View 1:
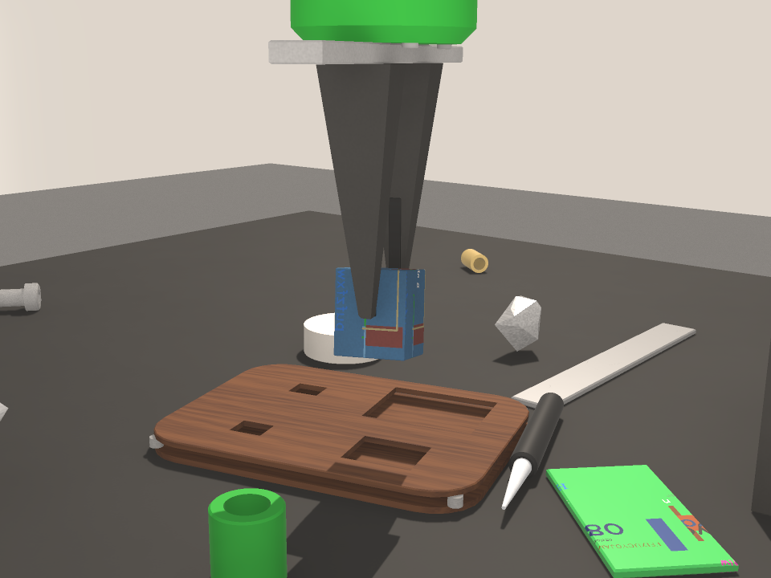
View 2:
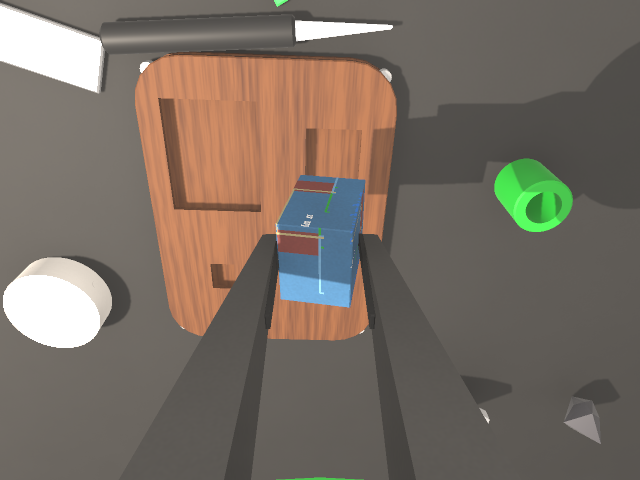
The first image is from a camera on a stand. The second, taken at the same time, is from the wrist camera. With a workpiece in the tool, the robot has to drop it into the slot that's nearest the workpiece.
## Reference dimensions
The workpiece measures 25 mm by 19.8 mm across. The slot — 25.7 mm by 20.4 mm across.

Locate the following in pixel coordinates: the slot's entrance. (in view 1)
(386, 452)
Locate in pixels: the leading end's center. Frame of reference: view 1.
(379, 355)
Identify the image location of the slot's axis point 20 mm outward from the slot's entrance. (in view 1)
(387, 398)
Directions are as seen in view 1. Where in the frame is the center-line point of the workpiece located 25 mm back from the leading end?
(381, 281)
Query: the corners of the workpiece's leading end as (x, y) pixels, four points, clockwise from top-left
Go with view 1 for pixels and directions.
(333, 355), (356, 349), (423, 354), (404, 361)
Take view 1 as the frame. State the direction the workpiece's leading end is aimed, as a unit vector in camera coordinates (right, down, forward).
[-0.03, 1.00, 0.05]
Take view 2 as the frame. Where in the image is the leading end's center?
(332, 212)
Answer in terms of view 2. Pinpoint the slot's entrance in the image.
(332, 162)
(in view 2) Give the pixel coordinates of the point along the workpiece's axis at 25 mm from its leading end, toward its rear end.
(317, 258)
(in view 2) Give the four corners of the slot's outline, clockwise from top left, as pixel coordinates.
(305, 128), (362, 130), (356, 194), (304, 192)
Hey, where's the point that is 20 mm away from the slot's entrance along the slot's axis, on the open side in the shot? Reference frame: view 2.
(333, 184)
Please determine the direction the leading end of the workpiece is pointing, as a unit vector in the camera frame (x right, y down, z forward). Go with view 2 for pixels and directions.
[0.18, -0.54, 0.82]
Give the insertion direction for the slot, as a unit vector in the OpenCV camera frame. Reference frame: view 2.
[0.00, -0.51, 0.86]
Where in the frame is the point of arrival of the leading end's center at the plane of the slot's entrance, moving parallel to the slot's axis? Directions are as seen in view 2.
(330, 171)
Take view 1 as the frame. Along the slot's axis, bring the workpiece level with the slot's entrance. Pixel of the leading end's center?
(378, 450)
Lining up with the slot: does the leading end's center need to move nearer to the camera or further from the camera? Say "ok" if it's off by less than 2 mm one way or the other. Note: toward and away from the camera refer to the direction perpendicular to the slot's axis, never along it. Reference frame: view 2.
Nearer
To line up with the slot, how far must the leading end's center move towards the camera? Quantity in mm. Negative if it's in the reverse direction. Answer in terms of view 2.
+3.3
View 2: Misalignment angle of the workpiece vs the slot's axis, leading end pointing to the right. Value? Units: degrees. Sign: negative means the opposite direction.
+10.8
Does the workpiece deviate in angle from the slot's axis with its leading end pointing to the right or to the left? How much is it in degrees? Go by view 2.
Right, 10.8°
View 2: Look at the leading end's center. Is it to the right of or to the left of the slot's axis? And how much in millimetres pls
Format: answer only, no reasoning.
Left, 1.0 mm
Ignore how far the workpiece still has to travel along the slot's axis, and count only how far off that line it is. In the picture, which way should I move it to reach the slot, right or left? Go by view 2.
right
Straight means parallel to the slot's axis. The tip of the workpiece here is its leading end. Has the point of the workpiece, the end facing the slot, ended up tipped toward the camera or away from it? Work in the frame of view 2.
Toward the camera
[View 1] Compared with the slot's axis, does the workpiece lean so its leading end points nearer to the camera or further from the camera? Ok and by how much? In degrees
Nearer, 11.0°
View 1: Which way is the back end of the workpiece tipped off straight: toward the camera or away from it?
The back end is tipped away from the camera.
